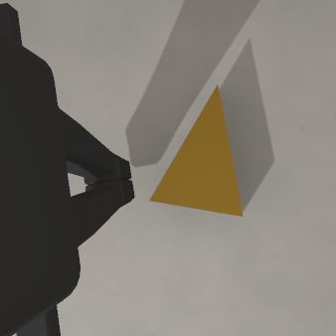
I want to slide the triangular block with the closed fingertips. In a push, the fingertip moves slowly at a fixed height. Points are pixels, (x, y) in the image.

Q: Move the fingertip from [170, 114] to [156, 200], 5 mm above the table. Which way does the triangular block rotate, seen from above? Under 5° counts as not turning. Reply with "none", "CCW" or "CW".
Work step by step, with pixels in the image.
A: In the image, it goes mostly down.
The center of mass is at [204, 167].
The push's line passes left of the center of mass.
Pushing down, left of the center of mass, turns it counterclockwise.
Answer: CCW
